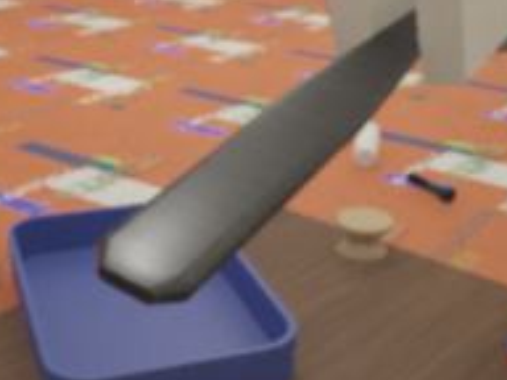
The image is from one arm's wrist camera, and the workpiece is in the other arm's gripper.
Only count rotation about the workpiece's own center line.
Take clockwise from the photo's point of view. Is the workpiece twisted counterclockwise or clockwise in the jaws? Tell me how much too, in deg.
clockwise, 19°
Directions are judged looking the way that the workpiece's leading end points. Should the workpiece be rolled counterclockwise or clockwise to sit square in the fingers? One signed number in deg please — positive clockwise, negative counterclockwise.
19
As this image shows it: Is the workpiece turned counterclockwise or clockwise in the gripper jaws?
clockwise
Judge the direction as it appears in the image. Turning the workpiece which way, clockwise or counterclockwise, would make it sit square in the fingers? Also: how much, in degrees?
counterclockwise, 19°
